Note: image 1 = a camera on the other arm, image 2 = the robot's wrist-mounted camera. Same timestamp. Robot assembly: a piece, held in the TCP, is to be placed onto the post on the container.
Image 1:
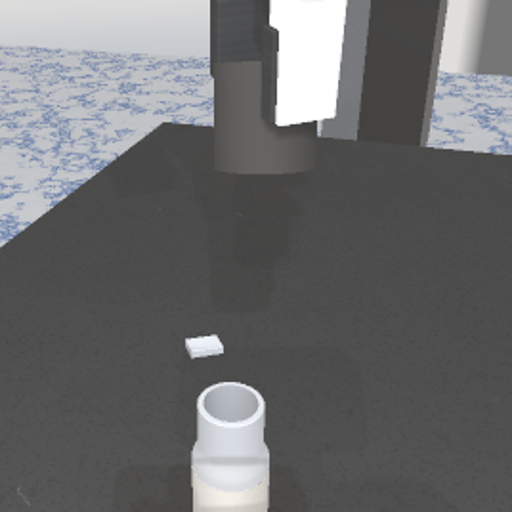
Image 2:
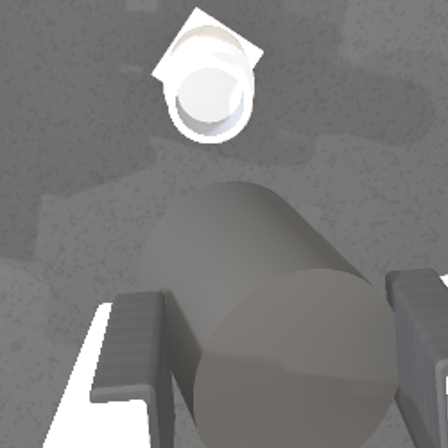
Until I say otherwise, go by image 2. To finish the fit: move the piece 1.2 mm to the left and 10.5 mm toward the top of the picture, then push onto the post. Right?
Not yet. Tilt the piece's rear end 17° to the left and 5° toward the top of the picture, pivoting on its leading end. Then make that move, and slide it straight on.
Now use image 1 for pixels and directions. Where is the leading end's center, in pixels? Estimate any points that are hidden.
(264, 169)
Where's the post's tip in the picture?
(230, 403)
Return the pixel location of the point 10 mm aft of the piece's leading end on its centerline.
(264, 135)
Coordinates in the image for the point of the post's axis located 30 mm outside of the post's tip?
(231, 335)
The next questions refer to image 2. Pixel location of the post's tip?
(210, 101)
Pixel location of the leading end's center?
(224, 266)
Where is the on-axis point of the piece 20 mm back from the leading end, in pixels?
(269, 330)
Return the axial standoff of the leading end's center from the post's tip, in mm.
89.2
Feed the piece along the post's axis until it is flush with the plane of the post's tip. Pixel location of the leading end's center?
(214, 138)
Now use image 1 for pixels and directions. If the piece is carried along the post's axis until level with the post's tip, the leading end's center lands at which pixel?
(258, 395)
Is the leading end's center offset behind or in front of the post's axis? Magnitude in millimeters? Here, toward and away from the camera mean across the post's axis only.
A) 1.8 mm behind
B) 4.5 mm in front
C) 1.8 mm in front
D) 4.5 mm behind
D
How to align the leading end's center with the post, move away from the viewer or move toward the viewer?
Toward
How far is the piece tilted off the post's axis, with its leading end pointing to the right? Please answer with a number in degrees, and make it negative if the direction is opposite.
1
